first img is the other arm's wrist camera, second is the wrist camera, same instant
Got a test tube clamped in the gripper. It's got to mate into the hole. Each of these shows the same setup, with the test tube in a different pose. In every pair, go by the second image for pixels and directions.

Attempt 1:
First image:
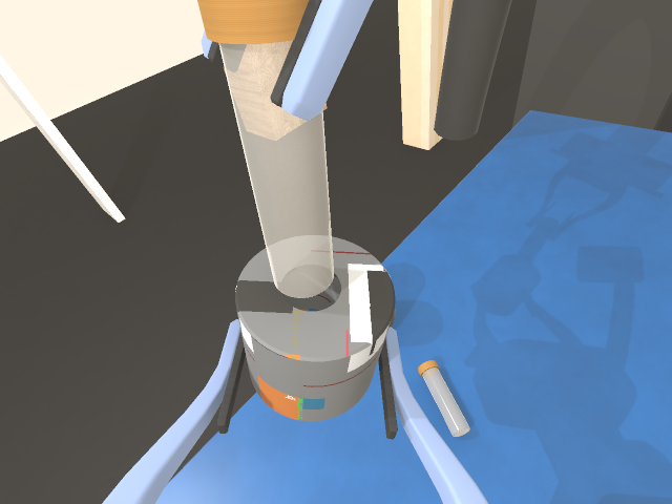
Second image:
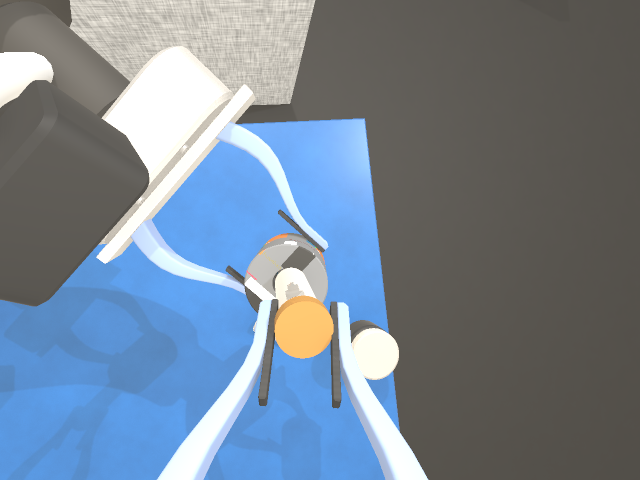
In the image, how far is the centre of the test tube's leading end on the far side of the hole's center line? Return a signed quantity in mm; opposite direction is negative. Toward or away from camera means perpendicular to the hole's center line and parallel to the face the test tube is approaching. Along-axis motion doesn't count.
-1.6
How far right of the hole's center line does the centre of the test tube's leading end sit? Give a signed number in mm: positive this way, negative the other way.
1.1
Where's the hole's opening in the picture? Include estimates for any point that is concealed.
(288,283)
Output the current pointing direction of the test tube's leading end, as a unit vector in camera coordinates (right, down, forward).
[-0.16, -0.12, 0.98]

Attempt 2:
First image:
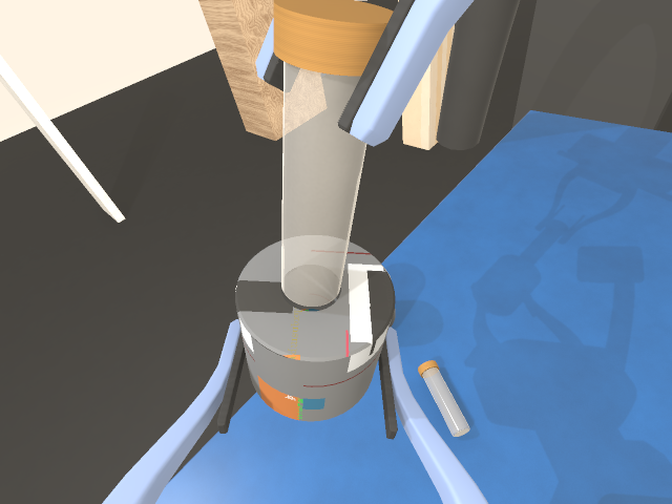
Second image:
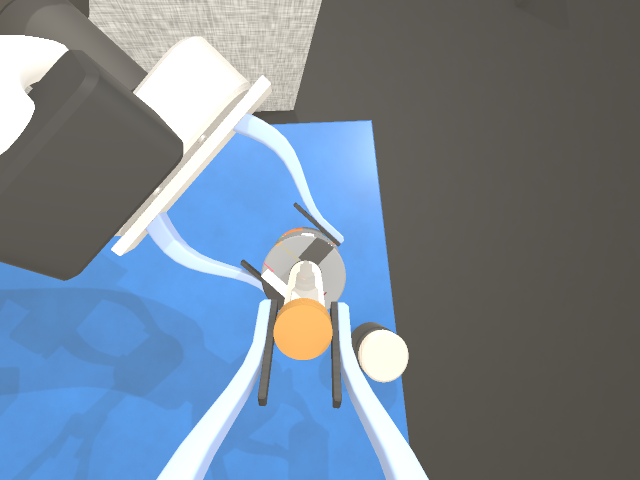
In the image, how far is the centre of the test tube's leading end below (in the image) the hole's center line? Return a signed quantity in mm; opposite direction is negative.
-0.1
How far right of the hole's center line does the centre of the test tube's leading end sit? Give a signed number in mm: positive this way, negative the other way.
0.0
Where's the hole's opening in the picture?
(305,275)
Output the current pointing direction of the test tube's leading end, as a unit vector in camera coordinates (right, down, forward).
[-0.03, -0.19, 0.98]

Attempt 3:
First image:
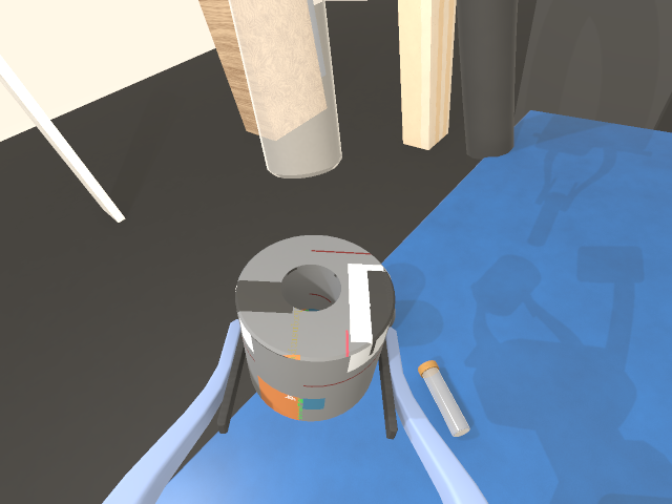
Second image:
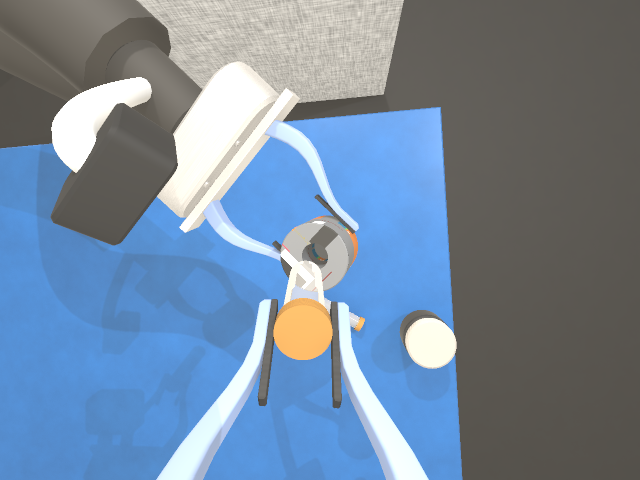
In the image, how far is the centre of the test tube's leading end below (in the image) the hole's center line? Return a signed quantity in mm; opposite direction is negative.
1.3
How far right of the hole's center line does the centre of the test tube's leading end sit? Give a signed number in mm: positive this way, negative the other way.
5.0
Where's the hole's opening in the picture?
(314,256)
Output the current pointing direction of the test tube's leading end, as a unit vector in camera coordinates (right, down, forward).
[-0.03, -0.19, 0.98]
